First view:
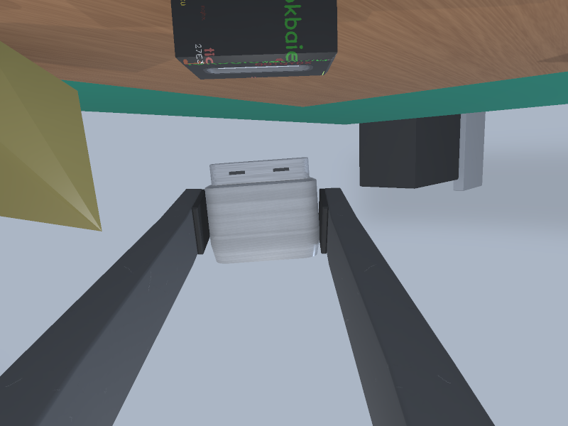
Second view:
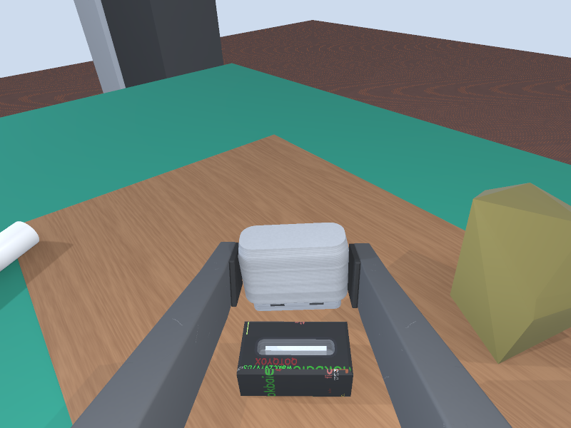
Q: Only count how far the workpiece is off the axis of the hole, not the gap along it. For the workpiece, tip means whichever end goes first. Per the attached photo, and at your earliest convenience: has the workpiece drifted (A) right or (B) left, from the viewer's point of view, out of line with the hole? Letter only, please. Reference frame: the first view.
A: B
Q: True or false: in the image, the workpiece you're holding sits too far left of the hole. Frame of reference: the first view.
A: True
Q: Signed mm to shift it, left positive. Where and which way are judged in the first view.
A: -1 mm
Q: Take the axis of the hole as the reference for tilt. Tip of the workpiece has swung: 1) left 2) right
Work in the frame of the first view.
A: 1
